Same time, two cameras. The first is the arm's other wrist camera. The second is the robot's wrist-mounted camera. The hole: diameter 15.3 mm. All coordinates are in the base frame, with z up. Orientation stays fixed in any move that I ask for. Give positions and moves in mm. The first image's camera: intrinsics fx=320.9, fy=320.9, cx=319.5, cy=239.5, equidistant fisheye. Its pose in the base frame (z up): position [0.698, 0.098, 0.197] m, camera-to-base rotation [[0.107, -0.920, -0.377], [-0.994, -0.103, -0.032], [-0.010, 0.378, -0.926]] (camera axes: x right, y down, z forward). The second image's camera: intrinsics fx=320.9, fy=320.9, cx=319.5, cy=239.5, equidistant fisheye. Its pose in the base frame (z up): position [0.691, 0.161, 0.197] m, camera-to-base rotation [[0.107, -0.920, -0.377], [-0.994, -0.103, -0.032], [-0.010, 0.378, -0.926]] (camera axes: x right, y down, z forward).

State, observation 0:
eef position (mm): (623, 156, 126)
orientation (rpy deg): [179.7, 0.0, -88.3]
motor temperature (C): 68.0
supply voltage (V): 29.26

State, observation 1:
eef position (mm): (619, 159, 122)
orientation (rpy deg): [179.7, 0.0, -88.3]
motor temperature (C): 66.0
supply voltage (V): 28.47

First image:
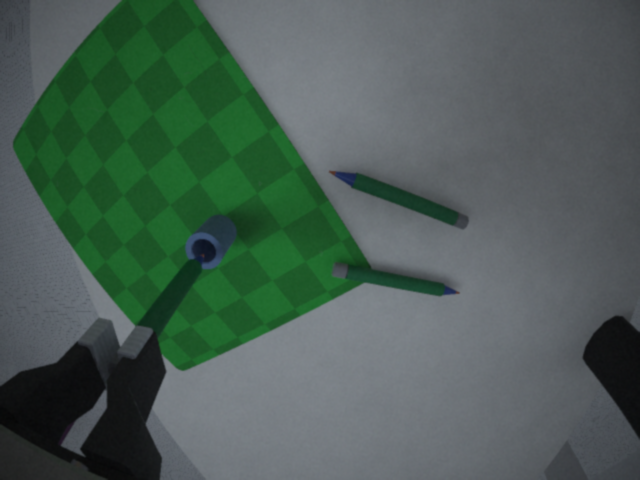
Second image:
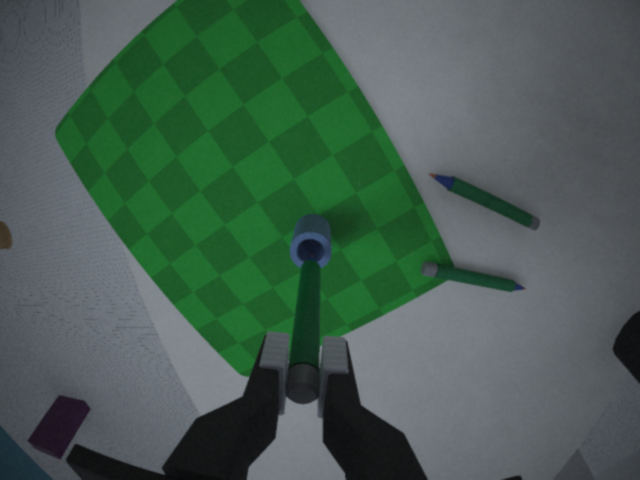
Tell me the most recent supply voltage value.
28.47 V

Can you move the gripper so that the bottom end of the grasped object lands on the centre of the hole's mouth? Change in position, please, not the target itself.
(1, 1, -3)

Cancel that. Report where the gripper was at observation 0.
(623, 156, 126)

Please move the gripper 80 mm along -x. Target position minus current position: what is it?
(-80, 0, 0)
